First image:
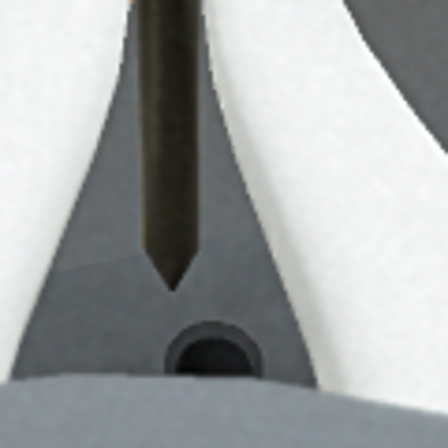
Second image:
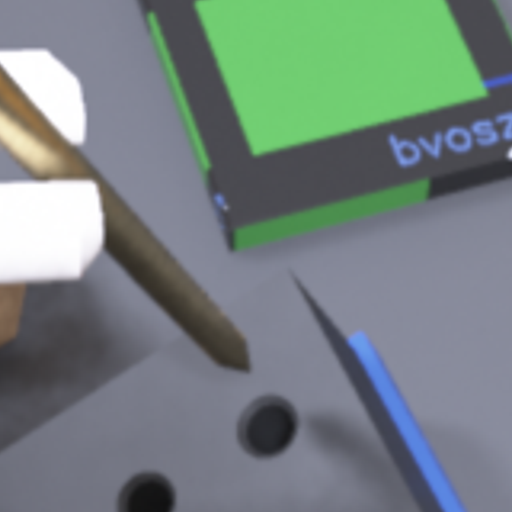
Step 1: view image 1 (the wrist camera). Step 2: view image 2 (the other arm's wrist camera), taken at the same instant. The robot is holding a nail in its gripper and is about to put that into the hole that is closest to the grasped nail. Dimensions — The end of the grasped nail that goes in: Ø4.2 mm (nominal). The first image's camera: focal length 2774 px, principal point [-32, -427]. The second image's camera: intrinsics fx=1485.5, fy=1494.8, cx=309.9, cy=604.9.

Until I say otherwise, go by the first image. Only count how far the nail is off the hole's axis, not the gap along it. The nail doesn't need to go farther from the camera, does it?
No, it doesn't.

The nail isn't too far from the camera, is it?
Yes, it is.

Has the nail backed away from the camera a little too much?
Yes

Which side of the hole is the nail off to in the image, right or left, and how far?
Left, 3 mm

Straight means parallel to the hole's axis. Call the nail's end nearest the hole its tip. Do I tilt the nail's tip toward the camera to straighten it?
No.
